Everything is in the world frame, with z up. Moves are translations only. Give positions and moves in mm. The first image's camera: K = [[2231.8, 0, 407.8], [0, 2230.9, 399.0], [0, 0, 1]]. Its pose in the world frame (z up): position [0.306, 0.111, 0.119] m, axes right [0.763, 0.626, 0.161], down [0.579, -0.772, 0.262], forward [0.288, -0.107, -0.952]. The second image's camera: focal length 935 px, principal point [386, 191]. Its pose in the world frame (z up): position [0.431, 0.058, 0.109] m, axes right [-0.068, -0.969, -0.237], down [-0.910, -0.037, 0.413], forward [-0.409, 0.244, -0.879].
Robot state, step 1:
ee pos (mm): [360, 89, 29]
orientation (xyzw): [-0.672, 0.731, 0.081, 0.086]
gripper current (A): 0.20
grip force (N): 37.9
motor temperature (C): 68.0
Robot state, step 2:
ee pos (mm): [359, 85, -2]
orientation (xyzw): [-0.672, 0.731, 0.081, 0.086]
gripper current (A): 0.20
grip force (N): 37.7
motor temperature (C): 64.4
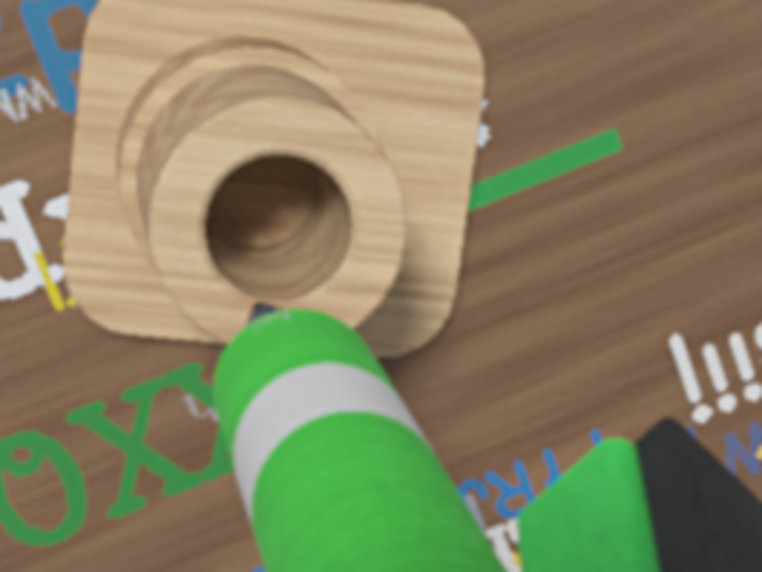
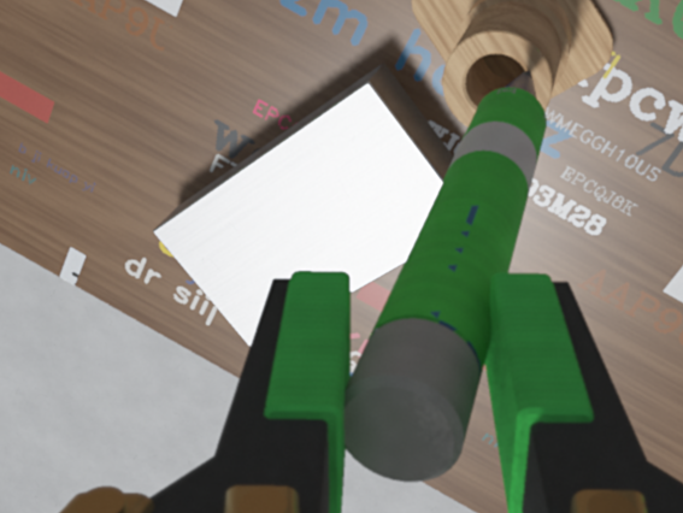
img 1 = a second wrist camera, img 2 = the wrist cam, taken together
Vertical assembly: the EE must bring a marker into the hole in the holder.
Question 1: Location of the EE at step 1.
[360, 89, 29]
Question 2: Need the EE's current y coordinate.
85
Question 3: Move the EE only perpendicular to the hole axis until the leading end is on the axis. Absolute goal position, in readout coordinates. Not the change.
[355, 93, -2]
